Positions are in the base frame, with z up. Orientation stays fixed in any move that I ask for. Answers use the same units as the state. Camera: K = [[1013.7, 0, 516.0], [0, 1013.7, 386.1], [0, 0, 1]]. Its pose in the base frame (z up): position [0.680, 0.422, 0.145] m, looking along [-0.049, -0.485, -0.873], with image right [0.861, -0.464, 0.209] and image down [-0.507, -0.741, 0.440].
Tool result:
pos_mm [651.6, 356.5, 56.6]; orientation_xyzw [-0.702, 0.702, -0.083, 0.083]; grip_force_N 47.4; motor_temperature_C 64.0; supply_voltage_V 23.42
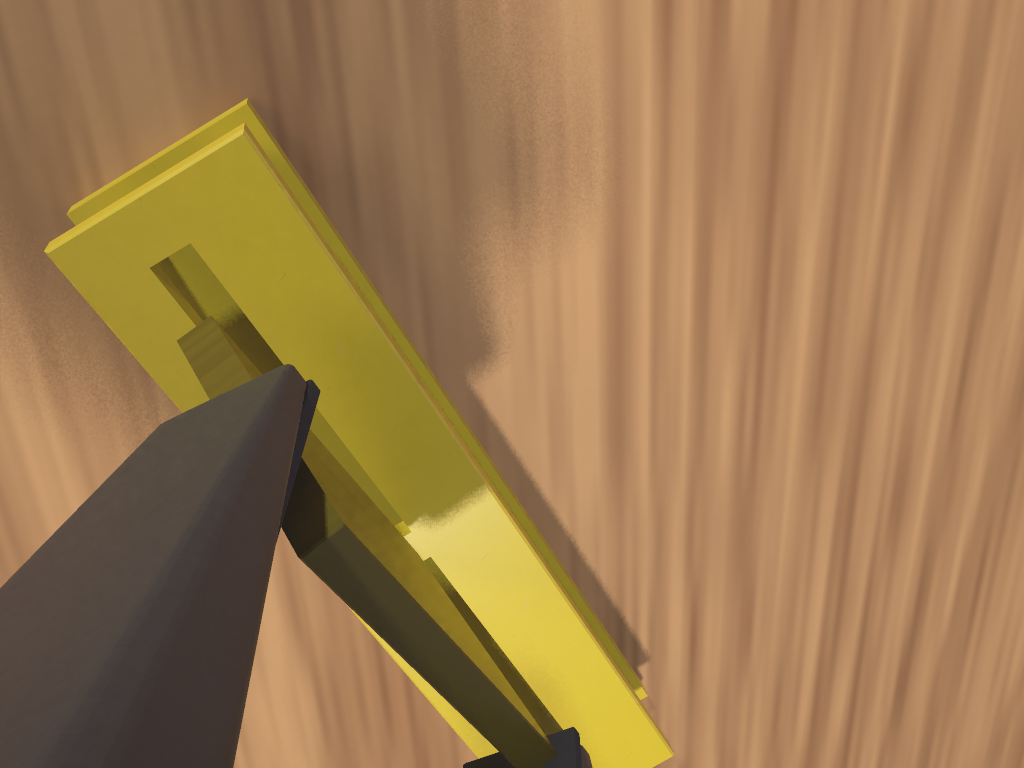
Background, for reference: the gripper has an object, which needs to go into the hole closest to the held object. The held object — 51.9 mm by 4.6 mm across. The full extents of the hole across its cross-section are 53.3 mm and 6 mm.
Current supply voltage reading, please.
23.42 V

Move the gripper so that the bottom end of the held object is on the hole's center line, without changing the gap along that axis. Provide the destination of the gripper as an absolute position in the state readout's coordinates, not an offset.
[650.2, 358.8, 56.6]
